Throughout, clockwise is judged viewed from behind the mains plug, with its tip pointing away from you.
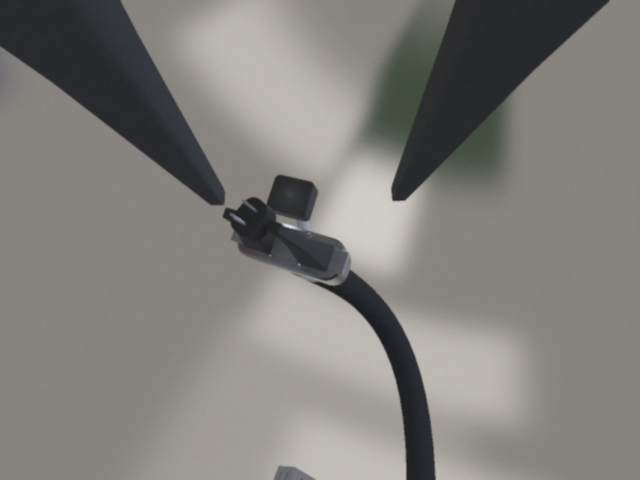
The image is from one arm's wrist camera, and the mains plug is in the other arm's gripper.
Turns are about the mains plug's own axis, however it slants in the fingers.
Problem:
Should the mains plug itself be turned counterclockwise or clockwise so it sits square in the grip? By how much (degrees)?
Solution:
23° clockwise
